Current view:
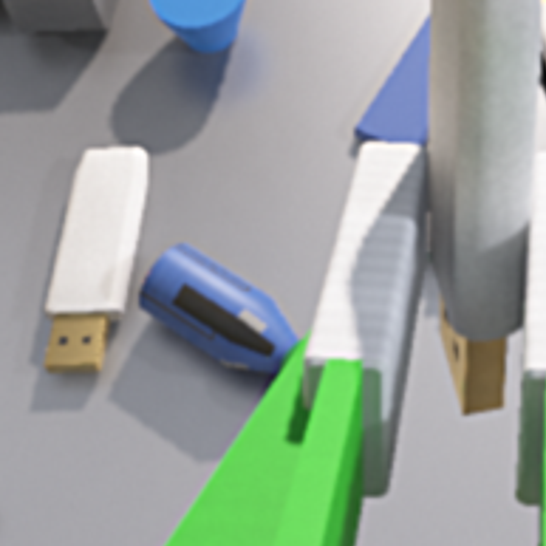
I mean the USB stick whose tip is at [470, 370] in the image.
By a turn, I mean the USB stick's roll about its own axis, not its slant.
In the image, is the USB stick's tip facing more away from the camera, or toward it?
Away
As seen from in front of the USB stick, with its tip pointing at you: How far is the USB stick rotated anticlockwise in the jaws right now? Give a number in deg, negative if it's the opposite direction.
-17
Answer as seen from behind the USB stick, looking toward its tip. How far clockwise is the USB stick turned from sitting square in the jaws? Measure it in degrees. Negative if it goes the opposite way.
-17
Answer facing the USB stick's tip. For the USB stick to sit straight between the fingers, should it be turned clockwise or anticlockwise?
Anticlockwise
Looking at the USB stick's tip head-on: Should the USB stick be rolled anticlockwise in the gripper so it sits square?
Yes
